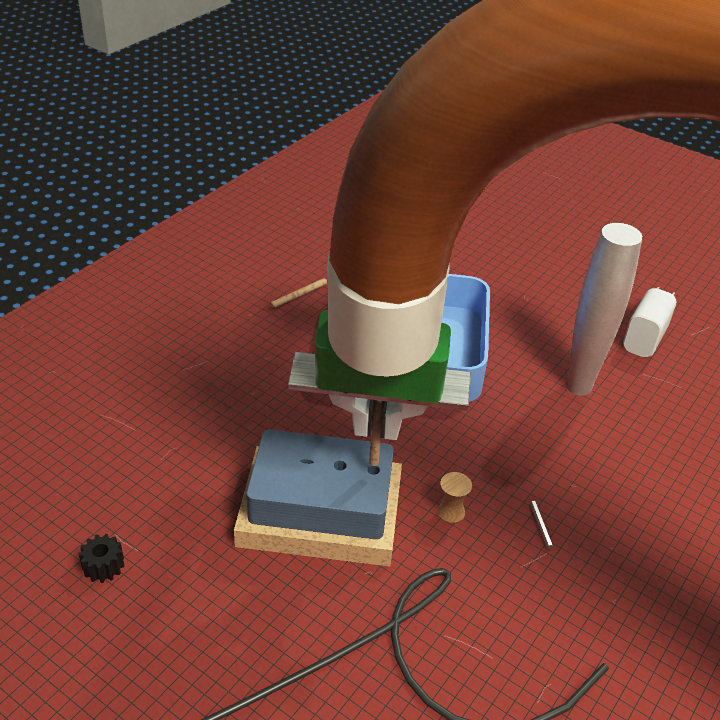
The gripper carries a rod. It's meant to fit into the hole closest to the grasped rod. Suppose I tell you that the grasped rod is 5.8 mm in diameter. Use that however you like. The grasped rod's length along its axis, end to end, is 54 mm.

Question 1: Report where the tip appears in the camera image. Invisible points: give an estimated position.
(373, 463)

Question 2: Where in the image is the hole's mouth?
(373, 469)

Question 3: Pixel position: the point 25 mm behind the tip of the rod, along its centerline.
(376, 434)

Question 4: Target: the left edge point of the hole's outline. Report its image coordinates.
(367, 469)

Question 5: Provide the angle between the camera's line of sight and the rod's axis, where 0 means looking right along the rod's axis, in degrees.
42

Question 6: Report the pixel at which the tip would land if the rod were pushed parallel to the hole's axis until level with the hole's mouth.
(372, 474)

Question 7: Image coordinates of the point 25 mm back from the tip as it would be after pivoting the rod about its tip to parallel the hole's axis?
(376, 434)

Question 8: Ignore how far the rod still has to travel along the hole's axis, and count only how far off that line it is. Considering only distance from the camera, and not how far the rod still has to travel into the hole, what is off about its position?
It is too close to the camera

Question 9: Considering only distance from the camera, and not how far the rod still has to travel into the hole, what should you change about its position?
Move it farther from the camera

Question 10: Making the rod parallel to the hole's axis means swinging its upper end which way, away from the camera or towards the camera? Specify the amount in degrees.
0°
